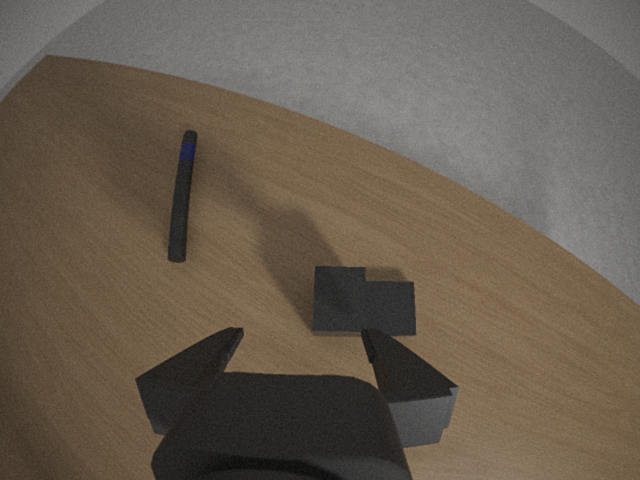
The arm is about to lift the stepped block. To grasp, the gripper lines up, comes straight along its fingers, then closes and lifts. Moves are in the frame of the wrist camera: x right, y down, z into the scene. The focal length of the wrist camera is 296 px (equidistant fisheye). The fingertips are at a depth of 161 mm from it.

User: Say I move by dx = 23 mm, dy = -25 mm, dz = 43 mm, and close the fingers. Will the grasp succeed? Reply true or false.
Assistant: true
